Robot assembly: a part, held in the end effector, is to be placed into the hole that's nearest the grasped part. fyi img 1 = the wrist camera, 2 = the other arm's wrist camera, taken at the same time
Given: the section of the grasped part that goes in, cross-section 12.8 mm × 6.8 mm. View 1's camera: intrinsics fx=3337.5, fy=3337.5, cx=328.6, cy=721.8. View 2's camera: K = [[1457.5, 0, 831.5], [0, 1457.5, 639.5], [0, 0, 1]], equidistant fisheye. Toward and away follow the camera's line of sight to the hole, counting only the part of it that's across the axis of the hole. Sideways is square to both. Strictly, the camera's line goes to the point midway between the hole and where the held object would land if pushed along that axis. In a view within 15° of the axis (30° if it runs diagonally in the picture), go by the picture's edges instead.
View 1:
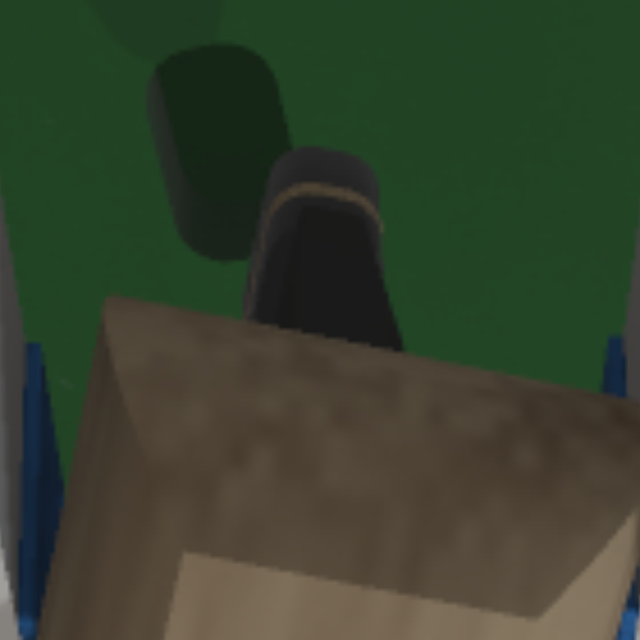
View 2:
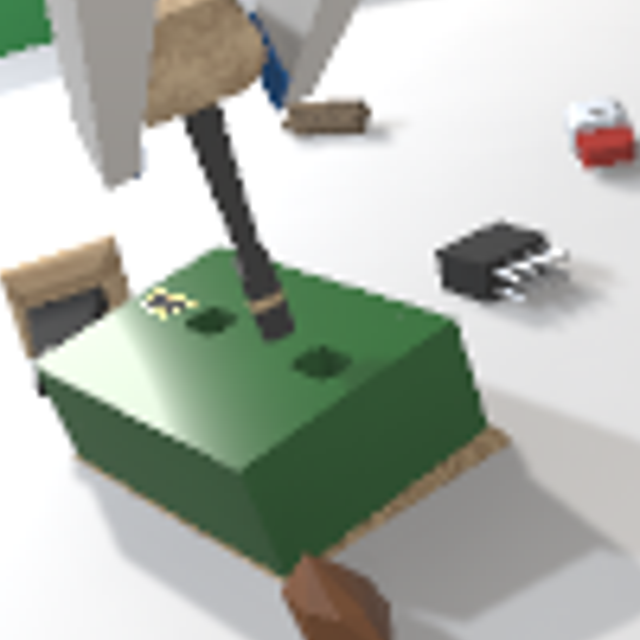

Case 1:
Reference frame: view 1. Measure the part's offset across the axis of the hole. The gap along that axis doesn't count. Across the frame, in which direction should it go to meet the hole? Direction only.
left
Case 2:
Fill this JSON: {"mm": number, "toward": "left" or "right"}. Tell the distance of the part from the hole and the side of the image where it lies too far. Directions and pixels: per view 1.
{"mm": 5.5, "toward": "right"}
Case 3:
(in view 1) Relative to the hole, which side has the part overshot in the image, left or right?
Right
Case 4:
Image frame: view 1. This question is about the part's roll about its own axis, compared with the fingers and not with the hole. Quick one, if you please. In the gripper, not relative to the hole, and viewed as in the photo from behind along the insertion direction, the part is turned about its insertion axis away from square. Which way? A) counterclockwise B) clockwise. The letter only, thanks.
B
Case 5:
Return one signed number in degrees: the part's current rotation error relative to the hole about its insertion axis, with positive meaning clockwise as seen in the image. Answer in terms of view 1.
25
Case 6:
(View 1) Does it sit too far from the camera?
Yes.
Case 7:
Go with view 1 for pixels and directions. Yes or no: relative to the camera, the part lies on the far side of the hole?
Yes
